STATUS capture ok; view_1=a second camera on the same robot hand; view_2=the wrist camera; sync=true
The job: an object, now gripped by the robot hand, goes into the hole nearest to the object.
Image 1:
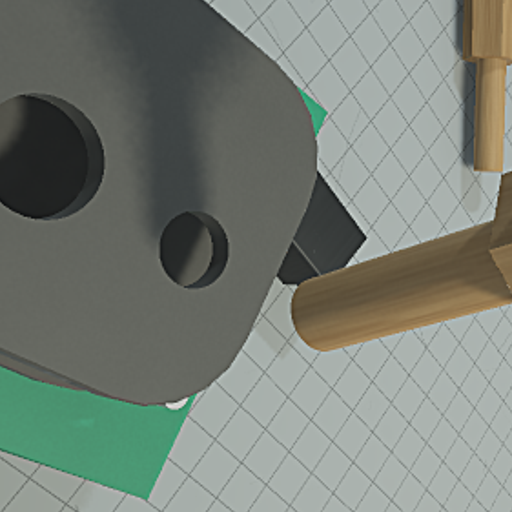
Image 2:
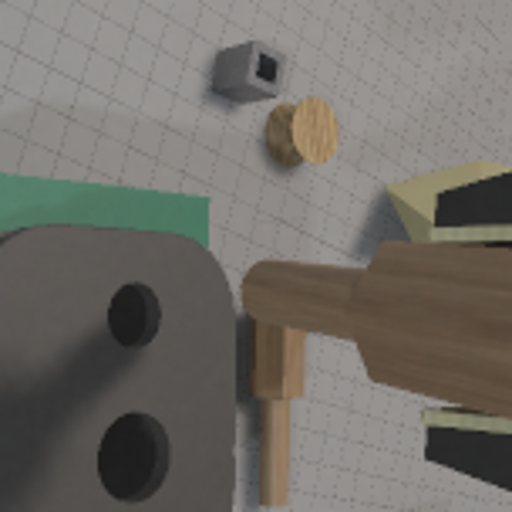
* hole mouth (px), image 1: (195, 250)
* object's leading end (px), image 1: (320, 315)
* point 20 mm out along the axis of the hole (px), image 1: (266, 254)
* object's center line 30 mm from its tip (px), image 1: (463, 273)
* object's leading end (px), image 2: (268, 290)
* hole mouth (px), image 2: (135, 315)
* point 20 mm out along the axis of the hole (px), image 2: (194, 316)
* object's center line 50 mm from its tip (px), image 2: (434, 317)
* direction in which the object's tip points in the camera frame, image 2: [-0.62, -0.17, 0.76]
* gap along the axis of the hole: 0.033 m
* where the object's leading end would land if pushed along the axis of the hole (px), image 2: (163, 292)
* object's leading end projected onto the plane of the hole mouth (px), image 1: (199, 300)
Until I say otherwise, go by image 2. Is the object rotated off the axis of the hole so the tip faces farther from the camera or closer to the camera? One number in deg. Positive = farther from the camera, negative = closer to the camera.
+15.5
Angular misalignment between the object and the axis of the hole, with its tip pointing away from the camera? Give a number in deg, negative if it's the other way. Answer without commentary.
+15.5
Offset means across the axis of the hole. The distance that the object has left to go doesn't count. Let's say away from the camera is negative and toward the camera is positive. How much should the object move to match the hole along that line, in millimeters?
+8 mm
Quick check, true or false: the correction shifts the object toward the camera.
True
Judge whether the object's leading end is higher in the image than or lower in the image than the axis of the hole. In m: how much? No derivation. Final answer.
higher, 0.005 m
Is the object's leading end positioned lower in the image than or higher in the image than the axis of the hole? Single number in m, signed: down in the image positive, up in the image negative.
-0.005
